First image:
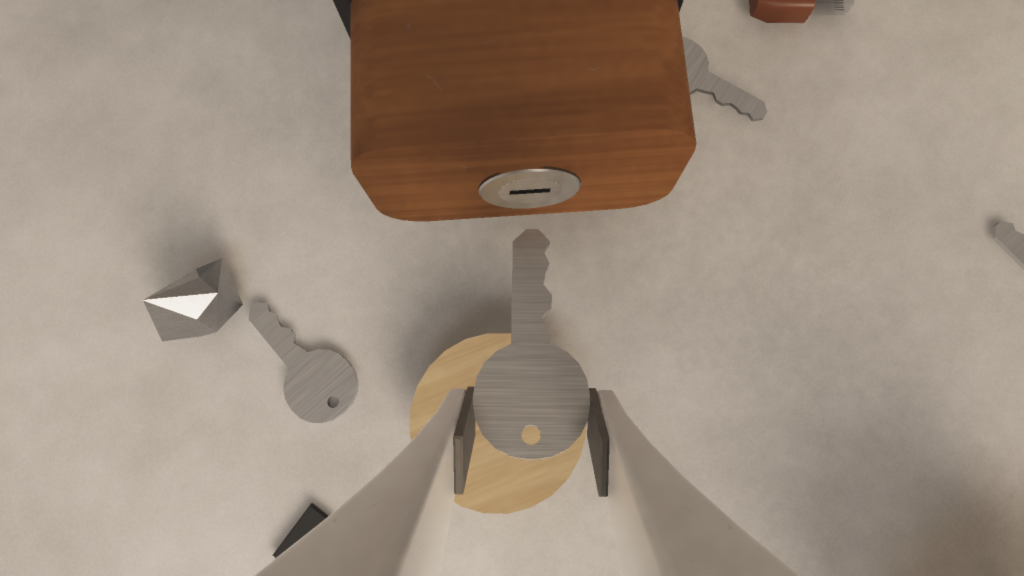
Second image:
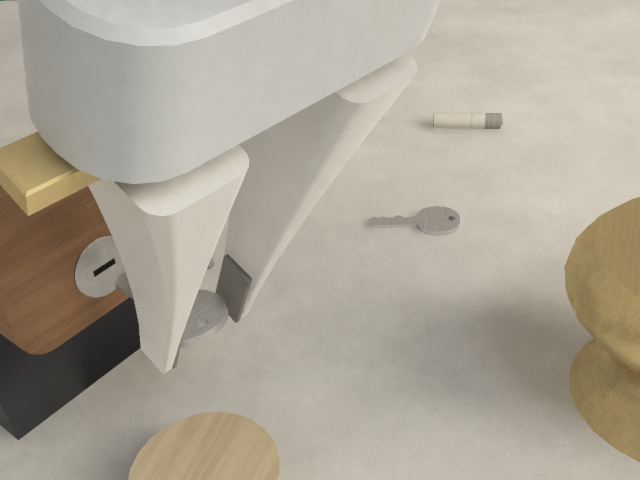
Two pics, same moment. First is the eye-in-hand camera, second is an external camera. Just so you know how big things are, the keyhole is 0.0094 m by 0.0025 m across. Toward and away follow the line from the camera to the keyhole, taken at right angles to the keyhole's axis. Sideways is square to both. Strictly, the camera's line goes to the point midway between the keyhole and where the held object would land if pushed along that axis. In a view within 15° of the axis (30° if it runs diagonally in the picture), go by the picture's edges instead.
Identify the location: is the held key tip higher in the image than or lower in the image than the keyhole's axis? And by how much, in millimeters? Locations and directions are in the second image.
0 mm

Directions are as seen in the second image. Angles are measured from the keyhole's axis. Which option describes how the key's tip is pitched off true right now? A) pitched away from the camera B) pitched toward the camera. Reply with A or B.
A

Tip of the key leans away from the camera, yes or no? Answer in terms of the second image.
Yes

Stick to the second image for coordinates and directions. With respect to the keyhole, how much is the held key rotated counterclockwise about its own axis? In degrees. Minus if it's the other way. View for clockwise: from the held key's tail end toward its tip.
0

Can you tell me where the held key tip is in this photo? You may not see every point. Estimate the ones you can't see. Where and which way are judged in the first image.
[532, 230]

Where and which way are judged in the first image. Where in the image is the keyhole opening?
[529, 191]

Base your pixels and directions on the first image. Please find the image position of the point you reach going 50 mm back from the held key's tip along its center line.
[530, 457]

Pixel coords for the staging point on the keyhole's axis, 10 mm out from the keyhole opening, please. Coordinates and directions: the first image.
[532, 232]

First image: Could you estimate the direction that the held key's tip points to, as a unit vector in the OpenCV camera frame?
[0.02, -0.96, 0.29]

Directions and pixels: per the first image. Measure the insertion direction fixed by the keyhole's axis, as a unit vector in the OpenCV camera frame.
[-0.06, -0.97, 0.23]

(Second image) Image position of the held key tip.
[121, 276]

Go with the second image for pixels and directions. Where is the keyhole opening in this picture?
[104, 267]

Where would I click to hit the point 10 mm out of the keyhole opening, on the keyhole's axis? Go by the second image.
[122, 277]

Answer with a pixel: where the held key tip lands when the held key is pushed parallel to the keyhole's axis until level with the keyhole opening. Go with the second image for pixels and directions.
[104, 267]

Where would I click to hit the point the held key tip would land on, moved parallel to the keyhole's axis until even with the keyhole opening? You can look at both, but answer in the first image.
[529, 191]
